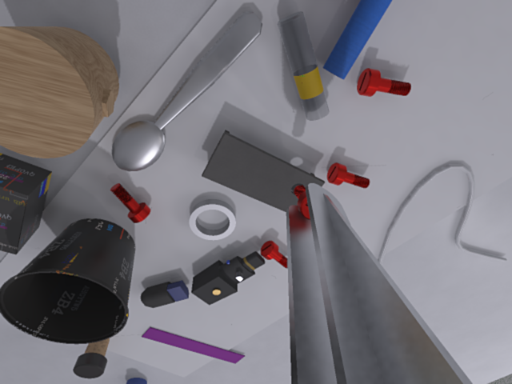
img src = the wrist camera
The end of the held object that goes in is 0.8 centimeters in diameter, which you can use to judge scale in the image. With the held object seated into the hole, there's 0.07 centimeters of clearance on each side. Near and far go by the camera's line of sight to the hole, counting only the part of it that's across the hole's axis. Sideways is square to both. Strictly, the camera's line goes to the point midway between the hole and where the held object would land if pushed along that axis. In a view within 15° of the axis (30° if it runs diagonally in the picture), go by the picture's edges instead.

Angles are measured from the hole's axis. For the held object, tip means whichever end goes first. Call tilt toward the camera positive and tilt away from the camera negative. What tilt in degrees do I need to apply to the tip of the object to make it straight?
+13°

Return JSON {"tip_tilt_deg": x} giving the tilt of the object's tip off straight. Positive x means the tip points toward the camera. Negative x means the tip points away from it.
{"tip_tilt_deg": -13}

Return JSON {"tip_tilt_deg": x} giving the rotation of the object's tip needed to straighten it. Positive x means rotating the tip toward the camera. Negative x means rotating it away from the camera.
{"tip_tilt_deg": 13}

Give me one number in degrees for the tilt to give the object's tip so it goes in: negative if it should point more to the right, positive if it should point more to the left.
-8°

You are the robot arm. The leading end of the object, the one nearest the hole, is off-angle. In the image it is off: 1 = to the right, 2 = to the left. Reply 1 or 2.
2

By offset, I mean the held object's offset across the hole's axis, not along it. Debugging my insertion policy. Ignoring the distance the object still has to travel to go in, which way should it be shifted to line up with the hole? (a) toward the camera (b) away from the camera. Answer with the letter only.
b

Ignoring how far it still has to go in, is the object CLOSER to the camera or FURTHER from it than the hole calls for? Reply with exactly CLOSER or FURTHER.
CLOSER

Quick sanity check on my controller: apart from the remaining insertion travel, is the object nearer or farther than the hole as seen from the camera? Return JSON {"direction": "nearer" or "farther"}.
{"direction": "nearer"}
